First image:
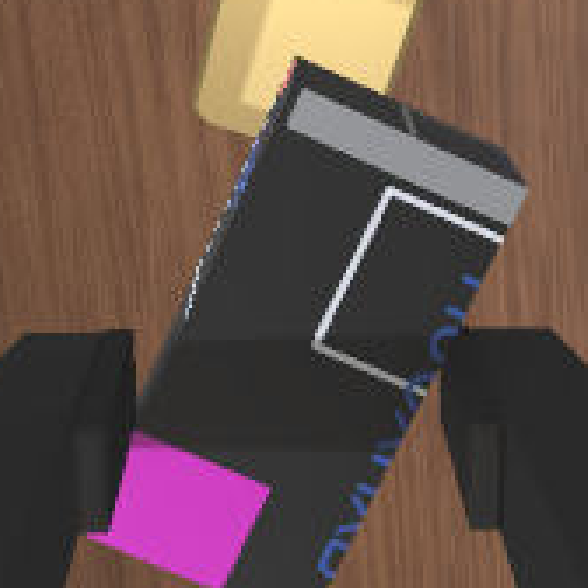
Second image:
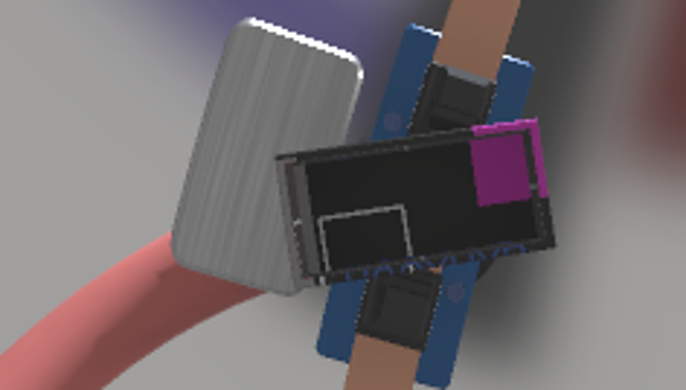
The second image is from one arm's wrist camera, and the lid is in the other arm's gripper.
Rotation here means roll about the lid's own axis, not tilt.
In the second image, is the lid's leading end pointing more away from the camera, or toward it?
toward

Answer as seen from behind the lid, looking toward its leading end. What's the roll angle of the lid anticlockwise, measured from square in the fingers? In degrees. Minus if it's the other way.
-25

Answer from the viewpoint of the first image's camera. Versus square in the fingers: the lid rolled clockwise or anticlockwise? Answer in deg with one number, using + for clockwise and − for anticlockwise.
25

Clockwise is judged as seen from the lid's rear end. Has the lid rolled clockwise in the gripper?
yes

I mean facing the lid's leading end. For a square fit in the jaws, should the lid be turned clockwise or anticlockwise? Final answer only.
clockwise
